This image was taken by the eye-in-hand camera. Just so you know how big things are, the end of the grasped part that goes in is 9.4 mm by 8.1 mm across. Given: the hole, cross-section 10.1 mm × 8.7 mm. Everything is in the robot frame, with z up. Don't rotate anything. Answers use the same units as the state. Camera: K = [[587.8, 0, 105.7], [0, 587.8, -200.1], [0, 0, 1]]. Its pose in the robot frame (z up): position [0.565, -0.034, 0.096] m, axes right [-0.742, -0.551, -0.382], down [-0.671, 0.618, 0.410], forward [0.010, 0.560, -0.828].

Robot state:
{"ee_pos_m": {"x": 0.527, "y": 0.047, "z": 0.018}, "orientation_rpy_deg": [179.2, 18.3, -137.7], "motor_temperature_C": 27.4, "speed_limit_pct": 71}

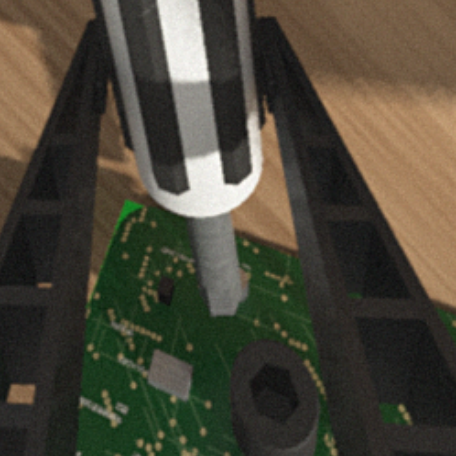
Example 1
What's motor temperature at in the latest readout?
27.4 C
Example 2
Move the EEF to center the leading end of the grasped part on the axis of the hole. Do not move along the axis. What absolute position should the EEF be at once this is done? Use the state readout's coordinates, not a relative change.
{"x": 0.517, "y": 0.038, "z": 0.029}
